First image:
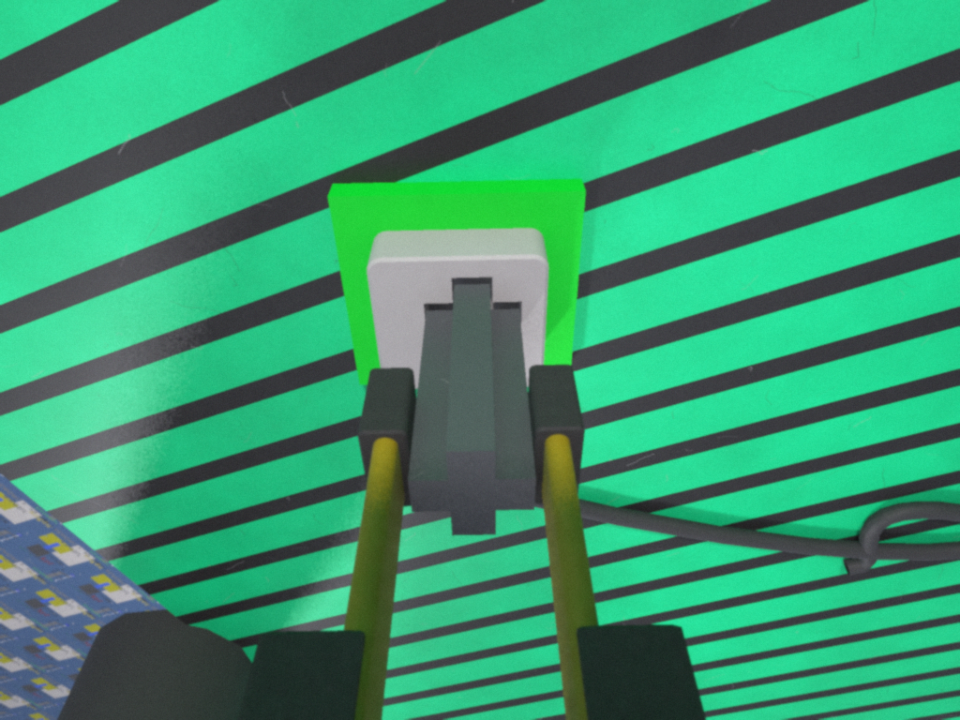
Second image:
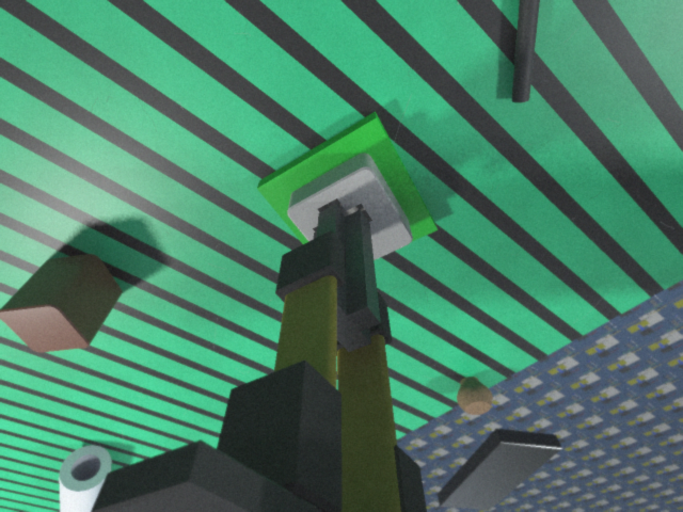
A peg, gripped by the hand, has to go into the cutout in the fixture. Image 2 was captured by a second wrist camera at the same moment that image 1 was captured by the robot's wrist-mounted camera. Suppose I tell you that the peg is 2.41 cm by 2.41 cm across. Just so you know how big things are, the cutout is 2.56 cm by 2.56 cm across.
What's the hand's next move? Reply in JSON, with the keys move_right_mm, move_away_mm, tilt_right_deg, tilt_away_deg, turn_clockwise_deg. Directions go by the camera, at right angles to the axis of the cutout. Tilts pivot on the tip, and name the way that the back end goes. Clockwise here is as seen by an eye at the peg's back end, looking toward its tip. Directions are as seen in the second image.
{"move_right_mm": 0.3, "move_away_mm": -0.2, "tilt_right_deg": 0, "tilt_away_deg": 0, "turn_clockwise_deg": 0}
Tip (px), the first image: (473, 324)
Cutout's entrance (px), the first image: (473, 319)
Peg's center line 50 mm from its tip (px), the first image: (472, 464)
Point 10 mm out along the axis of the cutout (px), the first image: (473, 341)
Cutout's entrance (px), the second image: (342, 224)
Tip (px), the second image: (341, 228)
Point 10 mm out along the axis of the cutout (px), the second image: (342, 237)
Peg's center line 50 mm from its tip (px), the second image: (342, 310)
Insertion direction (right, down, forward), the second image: [-0.01, -0.62, 0.79]
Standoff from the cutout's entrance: 3 mm
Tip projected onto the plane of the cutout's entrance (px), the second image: (341, 224)
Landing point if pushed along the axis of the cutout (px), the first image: (473, 318)
